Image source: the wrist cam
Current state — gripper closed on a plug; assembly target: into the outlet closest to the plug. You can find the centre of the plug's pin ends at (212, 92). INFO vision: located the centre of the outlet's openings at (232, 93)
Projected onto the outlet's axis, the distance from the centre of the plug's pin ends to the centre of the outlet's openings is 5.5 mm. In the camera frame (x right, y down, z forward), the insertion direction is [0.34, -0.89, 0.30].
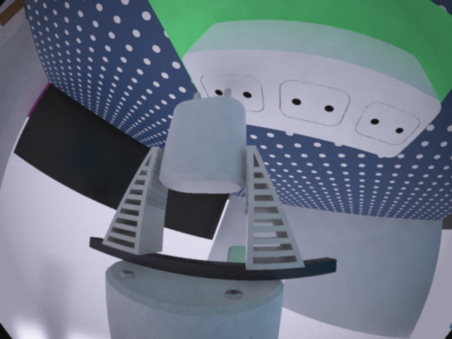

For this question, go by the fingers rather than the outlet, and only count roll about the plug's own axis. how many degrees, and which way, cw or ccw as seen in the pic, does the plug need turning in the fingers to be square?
6° cw
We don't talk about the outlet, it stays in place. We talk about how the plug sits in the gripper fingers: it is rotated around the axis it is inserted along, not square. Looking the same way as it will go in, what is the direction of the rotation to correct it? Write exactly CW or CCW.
CW
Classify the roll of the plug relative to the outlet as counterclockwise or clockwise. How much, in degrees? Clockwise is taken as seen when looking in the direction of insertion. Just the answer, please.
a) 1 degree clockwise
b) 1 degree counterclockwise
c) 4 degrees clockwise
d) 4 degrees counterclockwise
c
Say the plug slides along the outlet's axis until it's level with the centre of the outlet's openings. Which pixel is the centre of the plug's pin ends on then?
(215, 86)
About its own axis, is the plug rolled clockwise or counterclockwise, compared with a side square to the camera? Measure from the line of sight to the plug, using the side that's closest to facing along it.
Counterclockwise
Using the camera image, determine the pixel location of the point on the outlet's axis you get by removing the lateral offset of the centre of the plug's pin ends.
(229, 99)
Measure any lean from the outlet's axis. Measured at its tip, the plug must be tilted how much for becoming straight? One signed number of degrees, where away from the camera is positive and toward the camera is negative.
-10°
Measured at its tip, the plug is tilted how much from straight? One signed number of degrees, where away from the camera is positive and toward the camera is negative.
+10°
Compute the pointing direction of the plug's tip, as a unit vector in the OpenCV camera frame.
[0.04, -0.92, 0.39]
